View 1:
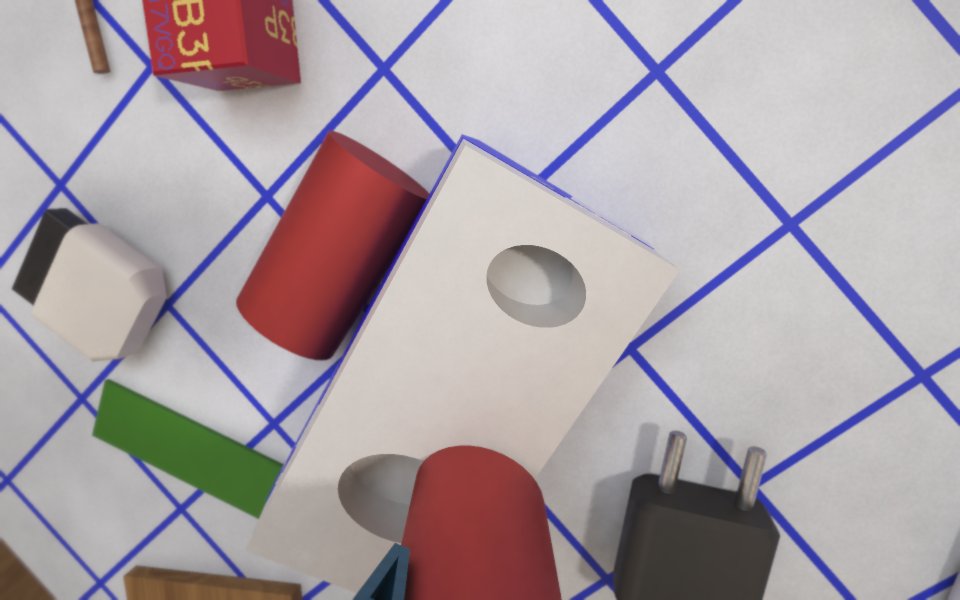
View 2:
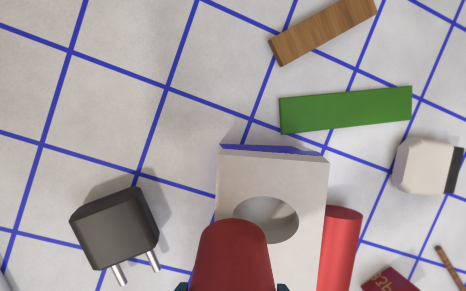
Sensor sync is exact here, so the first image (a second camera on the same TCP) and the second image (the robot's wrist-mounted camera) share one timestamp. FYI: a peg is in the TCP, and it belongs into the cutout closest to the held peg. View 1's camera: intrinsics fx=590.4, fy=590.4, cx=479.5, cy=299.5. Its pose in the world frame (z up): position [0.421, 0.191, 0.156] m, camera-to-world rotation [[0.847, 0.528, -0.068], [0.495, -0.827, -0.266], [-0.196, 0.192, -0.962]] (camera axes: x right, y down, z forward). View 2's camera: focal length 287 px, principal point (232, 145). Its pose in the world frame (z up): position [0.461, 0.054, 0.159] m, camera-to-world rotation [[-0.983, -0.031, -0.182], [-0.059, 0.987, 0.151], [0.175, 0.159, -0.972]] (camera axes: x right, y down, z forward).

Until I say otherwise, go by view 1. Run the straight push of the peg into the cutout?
No. Swing the peg's rear end 4 degrees right and 7 degrees farther from the camera, pivoting on its tip. Twist it 3 degrees clockwise, as seen from its rear end. Shift the peg 17 mm left and 3 mm farther from the camera. Then push it straight in.
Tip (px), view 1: (480, 495)
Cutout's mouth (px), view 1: (403, 500)
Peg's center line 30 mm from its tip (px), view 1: (479, 588)
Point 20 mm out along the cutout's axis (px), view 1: (396, 567)
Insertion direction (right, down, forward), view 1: [-0.05, -0.33, 0.94]
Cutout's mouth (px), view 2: (265, 220)
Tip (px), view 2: (233, 240)
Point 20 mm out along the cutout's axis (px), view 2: (265, 240)
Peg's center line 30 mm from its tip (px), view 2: (232, 285)
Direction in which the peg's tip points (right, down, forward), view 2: [0.01, -0.22, 0.98]
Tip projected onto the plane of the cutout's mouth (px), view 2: (233, 238)
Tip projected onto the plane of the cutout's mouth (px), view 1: (479, 490)
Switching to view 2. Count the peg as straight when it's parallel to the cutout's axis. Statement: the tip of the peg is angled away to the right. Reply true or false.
false
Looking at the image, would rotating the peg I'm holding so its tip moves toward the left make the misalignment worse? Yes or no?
Yes
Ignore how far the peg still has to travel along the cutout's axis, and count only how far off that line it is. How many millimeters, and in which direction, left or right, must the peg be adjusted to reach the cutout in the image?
14 mm, right
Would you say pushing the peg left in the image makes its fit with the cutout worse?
Yes
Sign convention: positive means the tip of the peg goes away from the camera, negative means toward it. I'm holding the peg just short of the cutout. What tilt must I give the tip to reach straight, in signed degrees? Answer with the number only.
4
